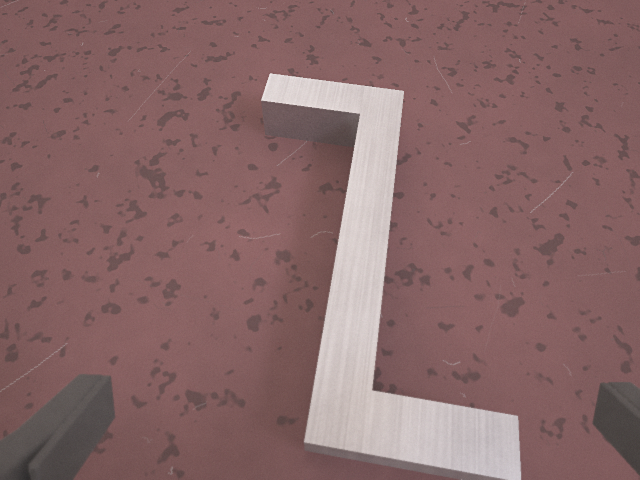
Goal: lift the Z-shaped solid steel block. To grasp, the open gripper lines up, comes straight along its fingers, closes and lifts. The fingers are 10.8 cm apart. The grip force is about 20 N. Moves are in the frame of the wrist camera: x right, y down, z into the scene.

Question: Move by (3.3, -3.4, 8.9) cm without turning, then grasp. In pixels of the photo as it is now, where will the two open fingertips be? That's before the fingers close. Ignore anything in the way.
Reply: (288, 241) and (546, 246)

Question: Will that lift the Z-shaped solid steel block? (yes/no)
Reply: yes

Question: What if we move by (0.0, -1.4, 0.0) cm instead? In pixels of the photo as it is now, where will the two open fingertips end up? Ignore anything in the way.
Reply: (114, 334) and (595, 342)

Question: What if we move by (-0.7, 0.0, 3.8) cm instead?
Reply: (147, 353) and (499, 359)
